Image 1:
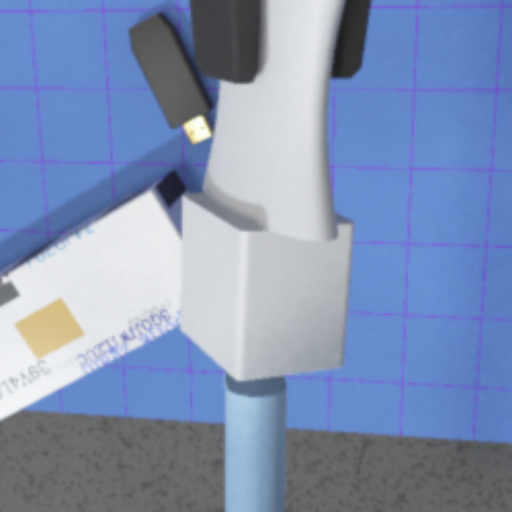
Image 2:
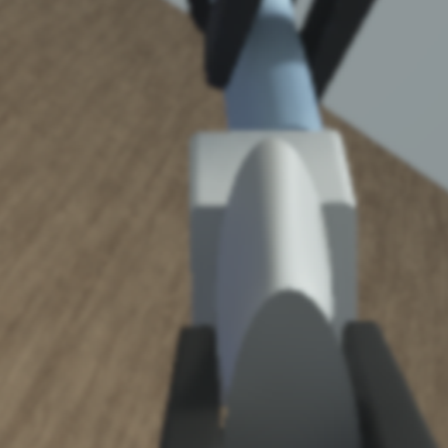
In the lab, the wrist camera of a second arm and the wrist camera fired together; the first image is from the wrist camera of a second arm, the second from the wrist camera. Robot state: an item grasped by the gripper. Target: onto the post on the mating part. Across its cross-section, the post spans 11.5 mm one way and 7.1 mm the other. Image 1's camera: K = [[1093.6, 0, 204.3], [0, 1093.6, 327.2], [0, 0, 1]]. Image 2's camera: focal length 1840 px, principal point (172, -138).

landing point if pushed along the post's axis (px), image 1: (258, 368)
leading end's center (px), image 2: (265, 222)
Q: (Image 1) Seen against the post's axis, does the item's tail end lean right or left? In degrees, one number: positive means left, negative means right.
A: -2.2
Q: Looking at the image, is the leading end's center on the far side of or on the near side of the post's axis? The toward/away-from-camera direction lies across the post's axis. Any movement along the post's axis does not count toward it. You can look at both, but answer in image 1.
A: far side
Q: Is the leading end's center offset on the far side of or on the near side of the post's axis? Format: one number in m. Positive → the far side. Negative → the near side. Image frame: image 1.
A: 0.0035
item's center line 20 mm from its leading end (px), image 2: (275, 320)
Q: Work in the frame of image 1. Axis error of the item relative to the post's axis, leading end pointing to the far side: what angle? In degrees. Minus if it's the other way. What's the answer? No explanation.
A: 1.1
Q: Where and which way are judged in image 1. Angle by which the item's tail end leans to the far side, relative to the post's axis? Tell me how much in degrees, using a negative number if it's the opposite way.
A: -1.1
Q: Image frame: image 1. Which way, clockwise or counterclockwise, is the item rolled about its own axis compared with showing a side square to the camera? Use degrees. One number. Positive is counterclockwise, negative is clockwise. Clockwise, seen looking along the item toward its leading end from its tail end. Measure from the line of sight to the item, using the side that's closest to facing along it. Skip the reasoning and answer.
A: 25.8
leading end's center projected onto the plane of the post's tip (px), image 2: (264, 210)
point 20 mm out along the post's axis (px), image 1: (256, 213)
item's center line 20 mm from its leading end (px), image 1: (266, 184)
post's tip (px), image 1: (255, 378)
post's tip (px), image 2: (282, 181)
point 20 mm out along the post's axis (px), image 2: (300, 279)
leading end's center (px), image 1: (258, 347)
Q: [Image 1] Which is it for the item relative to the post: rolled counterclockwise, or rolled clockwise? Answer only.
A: counterclockwise
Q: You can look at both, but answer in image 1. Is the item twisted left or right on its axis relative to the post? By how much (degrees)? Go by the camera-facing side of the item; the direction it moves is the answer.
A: 21.1° right
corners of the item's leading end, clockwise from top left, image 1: (177, 328), (277, 317), (346, 368), (236, 382)
